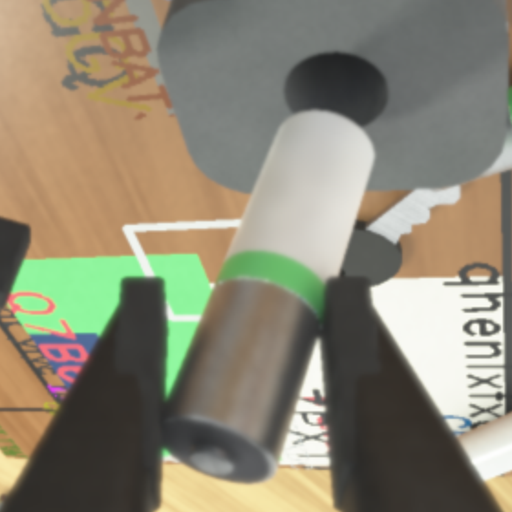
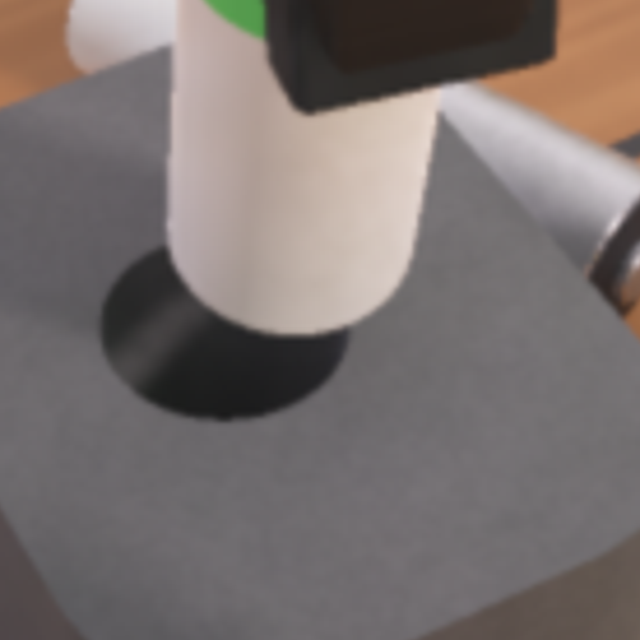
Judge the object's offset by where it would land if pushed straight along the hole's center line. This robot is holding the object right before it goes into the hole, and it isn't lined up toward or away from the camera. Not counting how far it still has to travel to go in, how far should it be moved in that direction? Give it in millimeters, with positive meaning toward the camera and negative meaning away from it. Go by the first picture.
+3.9 mm
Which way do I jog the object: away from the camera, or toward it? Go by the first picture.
toward
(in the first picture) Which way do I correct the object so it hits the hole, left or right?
right
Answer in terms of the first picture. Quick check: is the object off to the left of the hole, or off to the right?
It's off to the left.
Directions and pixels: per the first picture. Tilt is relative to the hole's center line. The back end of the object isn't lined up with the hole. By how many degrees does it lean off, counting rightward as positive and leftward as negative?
-10°
